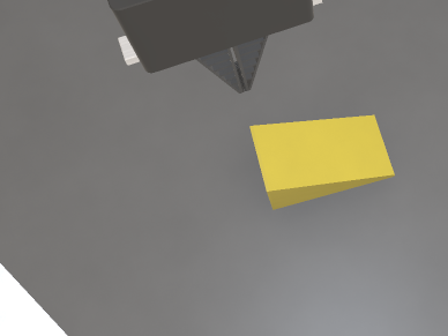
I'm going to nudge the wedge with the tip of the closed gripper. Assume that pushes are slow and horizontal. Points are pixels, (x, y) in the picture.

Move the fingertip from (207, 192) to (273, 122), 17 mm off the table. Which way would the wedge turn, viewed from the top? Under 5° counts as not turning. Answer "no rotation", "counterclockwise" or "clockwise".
clockwise
